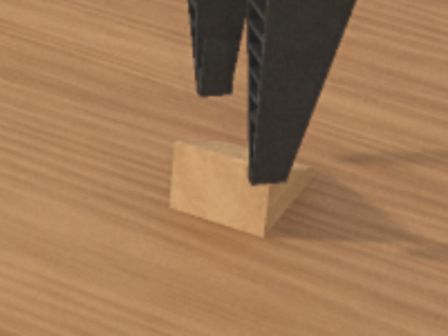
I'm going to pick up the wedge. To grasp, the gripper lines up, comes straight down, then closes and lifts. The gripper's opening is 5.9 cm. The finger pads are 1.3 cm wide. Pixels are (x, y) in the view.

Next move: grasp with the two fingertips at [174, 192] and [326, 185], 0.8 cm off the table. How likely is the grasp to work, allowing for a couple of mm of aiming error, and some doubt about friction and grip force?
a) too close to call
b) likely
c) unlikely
a
